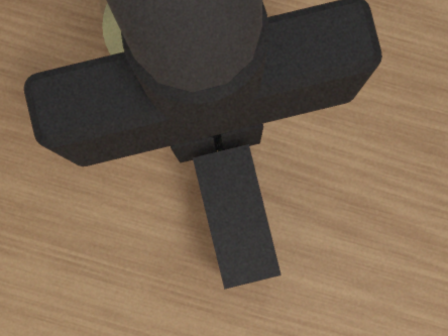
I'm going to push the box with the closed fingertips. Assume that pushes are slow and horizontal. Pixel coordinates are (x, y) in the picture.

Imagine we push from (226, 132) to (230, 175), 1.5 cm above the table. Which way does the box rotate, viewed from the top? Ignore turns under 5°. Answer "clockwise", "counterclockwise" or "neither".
neither
